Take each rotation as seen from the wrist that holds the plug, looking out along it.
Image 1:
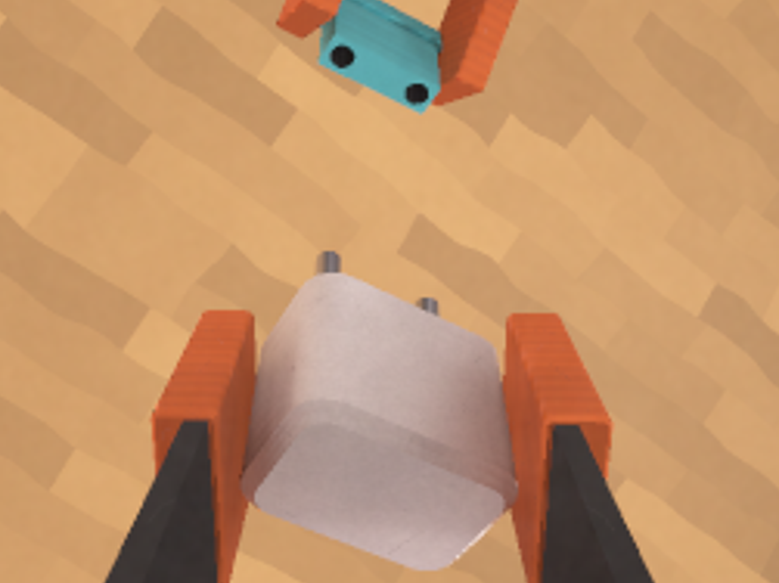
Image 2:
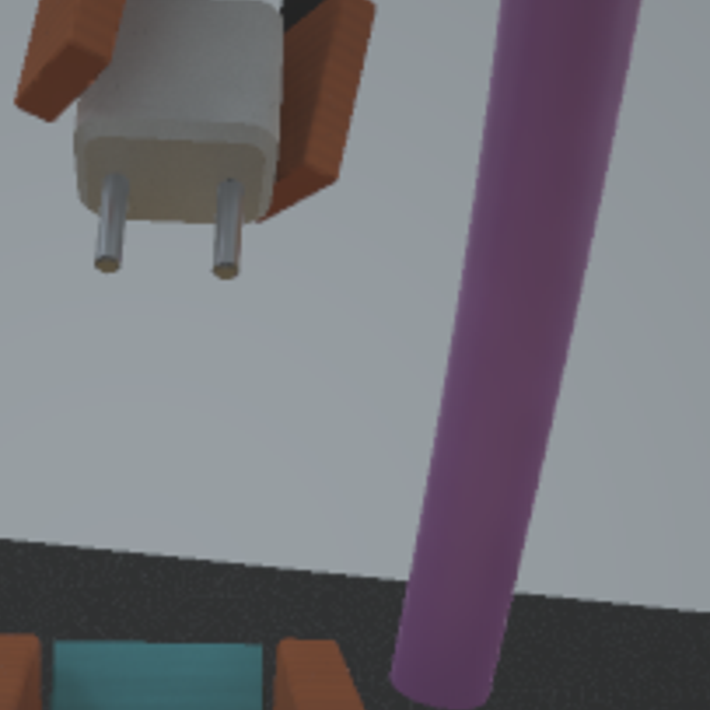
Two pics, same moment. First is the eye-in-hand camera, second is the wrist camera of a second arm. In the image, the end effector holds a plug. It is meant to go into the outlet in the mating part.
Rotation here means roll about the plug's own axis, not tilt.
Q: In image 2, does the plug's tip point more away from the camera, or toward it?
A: Toward

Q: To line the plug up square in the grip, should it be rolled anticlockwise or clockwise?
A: Anticlockwise

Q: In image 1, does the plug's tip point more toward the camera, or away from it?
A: Away
